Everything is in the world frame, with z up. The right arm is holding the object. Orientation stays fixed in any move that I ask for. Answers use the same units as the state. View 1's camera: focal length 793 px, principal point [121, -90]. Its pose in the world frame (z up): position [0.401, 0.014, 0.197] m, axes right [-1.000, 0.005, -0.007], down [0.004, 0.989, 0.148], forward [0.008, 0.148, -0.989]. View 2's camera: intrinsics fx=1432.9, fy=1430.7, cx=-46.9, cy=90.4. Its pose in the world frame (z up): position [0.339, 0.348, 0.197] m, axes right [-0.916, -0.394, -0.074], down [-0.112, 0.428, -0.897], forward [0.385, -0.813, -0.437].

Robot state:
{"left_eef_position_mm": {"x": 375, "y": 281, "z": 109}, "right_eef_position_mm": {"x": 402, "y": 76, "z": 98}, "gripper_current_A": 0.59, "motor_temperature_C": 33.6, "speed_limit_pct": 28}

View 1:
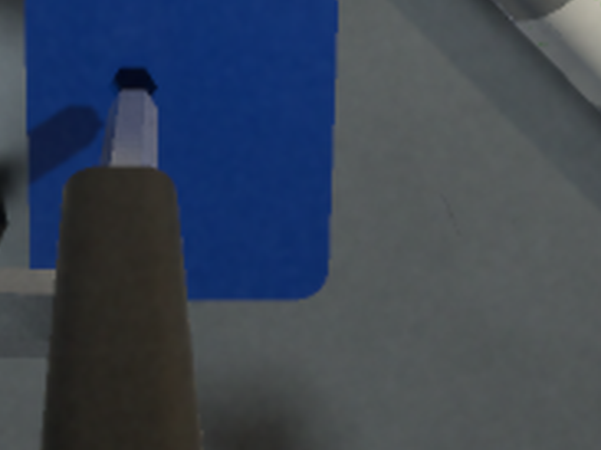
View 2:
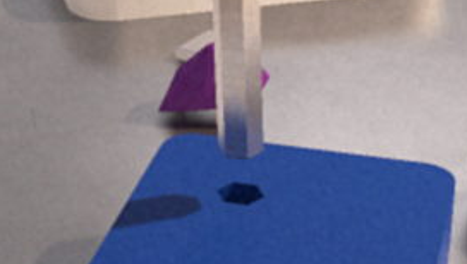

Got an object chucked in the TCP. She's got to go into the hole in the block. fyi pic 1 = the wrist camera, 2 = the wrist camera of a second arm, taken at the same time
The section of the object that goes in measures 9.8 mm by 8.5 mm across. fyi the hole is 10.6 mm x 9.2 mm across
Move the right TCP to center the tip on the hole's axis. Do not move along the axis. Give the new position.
{"x": 402, "y": 76, "z": 98}

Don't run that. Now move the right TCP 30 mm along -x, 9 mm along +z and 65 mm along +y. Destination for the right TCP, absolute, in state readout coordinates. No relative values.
{"x": 372, "y": 141, "z": 107}

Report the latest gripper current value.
0.59 A
